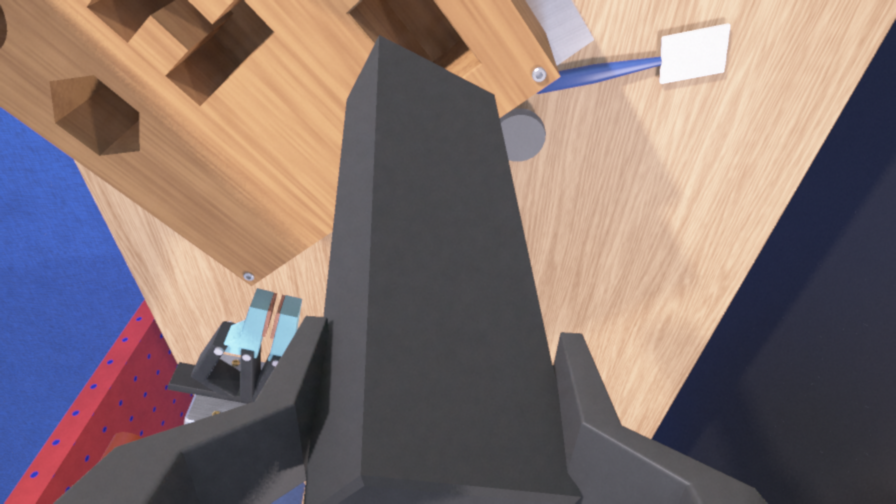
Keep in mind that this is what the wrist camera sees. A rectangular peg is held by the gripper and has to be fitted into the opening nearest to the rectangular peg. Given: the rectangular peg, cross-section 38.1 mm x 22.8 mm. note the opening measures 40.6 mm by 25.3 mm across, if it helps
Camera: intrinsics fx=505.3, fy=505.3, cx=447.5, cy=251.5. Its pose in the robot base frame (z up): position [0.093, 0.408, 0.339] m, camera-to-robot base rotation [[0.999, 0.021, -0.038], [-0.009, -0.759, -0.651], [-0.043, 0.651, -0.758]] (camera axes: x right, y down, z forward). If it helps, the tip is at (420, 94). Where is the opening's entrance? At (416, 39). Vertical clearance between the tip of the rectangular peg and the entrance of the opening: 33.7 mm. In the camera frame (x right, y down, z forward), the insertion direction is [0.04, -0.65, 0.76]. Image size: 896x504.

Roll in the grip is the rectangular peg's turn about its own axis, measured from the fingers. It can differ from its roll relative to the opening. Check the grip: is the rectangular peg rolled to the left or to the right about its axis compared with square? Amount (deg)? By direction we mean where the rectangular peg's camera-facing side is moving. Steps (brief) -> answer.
Across its tip, its midline runs from (365, 68) to (471, 118)
Square in the fingers, that would run from (360, 95) to (480, 94)
So it's rolled about 29° to the right
Answer: Right, 29 degrees
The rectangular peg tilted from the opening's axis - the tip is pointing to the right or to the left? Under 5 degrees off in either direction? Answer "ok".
Left
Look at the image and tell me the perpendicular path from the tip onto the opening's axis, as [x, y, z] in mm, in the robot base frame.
[-4.3, 5.3, 0.0]
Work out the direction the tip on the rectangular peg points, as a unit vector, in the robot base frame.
[-0.11, 0.17, -0.98]
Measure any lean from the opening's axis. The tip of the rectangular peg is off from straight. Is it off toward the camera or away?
toward
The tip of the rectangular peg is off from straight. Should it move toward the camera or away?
away
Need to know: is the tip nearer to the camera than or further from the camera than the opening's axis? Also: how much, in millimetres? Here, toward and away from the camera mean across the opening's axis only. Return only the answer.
Further, 4.0 mm
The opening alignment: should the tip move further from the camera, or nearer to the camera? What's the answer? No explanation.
Nearer
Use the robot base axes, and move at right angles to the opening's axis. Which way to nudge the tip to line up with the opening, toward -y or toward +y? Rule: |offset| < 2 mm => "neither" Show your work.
Move to the right ≈ -5.5 mm, along [0.96, -0.27, 0.00]
Move further from the camera ≈ -4.0 mm, along [-0.27, -0.96, 0.00]
y: -5.5 × -0.27 + -4.0 × -0.96 = 5.3 mm
Answer: +y
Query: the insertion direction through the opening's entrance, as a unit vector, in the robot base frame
[0.00, 0.00, -1.00]
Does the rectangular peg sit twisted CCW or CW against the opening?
It sits twisted 21° CCW.
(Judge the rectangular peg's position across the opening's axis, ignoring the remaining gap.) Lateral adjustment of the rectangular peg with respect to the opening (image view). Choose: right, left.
Left
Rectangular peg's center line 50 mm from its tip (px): (427, 215)
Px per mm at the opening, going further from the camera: 2.9
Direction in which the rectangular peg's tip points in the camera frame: [-0.07, -0.77, 0.63]
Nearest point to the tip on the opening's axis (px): (405, 77)
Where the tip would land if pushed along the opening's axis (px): (428, 55)
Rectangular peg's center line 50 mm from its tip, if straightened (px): (402, 186)
